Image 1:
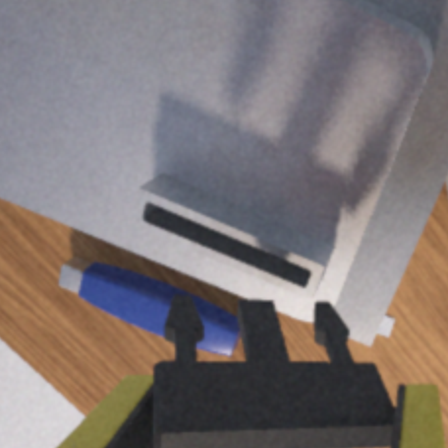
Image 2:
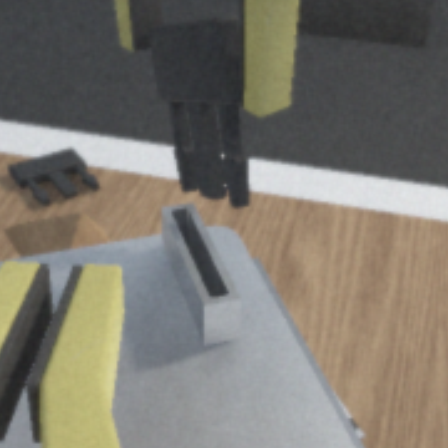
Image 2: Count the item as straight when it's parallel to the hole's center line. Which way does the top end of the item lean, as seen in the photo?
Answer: Left

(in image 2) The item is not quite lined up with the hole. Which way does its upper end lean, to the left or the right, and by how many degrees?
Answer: To the left, 8°

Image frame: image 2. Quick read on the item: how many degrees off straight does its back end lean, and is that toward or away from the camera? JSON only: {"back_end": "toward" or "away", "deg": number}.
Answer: {"back_end": "away", "deg": 22}

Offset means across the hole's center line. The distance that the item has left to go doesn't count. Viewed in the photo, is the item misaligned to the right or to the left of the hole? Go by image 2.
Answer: Right

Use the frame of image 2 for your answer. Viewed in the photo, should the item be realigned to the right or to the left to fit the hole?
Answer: Left

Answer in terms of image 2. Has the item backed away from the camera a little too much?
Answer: Yes

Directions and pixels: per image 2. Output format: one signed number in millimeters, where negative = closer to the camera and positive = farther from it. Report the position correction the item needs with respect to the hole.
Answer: -12

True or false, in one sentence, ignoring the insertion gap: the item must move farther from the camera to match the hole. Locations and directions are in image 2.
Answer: False, it must not move farther from the camera.
